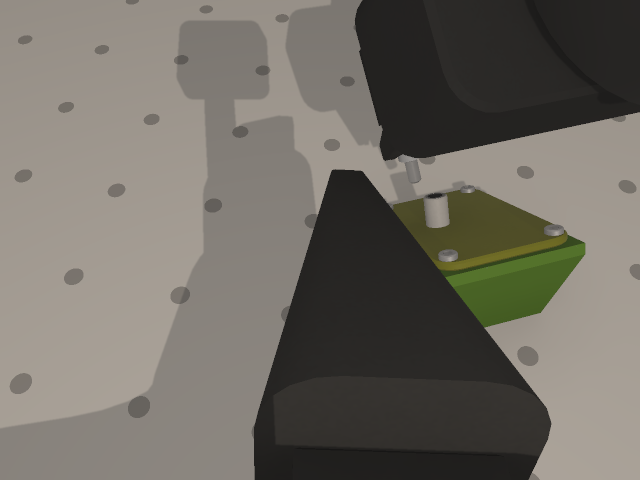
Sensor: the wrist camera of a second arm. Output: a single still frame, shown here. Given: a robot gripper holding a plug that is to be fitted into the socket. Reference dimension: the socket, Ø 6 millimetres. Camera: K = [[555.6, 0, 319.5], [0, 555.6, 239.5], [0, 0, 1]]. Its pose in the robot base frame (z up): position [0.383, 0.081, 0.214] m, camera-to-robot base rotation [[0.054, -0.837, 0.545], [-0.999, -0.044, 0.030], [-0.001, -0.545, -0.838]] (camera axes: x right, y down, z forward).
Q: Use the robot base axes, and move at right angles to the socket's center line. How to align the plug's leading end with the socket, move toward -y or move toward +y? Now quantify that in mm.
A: 5.2 mm -y
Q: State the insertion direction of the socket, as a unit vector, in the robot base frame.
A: [-0.59, -0.19, -0.79]
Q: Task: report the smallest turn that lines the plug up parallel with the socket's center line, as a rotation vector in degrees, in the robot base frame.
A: [5, 4, -5]
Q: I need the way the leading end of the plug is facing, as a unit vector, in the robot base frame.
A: [-0.51, -0.30, -0.80]
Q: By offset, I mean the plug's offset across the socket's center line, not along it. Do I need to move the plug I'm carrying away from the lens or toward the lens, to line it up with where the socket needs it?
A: I need to move it toward the lens.
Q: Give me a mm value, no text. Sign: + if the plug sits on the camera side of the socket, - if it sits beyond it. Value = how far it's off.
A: -19.8
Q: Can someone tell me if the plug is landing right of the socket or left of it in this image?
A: It's landing left of it.
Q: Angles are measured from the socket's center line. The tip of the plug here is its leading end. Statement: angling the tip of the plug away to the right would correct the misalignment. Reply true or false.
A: false
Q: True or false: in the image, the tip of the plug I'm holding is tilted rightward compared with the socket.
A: True
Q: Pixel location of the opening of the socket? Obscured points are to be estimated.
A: [435, 195]
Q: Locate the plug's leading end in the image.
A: [415, 181]
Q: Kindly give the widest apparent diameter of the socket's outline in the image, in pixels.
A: 15
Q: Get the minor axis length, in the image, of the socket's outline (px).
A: 4
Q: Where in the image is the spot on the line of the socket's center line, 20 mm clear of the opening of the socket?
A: [430, 146]
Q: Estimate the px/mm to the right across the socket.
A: 2.6
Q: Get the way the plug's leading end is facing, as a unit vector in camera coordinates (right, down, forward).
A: [0.28, 0.88, 0.38]
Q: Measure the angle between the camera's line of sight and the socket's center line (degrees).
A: 73
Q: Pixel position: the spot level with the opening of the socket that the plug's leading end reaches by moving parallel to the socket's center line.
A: [415, 184]
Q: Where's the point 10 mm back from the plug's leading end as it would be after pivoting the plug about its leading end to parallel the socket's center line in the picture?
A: [413, 159]
